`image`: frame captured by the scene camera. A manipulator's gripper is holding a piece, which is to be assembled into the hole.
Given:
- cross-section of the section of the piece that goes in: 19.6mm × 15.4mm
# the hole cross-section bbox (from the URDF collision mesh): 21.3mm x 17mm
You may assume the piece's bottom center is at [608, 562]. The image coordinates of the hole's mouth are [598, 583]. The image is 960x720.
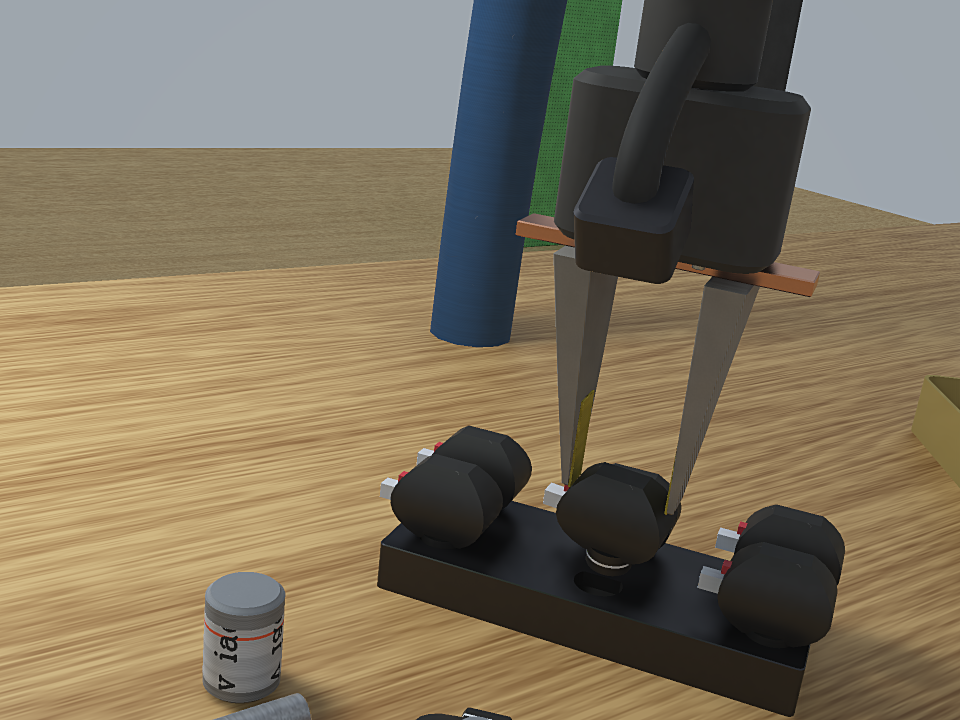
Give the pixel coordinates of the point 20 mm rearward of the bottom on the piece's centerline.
[615, 523]
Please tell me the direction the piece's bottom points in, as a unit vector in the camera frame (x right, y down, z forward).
[-0.09, 0.89, 0.44]
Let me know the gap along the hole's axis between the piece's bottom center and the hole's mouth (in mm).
13
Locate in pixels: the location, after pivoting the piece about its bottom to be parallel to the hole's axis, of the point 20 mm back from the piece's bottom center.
[615, 520]
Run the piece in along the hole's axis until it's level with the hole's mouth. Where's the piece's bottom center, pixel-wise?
[603, 590]
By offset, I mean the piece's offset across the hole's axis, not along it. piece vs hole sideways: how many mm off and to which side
3 mm, right
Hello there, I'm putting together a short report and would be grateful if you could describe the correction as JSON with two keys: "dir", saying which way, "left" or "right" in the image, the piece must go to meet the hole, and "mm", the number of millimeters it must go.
{"dir": "left", "mm": 3}
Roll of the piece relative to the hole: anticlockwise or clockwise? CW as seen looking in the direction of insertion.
clockwise
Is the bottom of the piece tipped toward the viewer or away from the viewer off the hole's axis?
away
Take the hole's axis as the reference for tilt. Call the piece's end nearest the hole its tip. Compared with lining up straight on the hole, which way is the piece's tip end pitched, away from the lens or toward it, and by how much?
Away from the lens, 7°
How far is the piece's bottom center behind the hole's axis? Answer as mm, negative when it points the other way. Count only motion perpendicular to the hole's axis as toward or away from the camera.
-5
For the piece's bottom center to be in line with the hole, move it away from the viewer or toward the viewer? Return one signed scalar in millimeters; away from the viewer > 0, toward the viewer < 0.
5
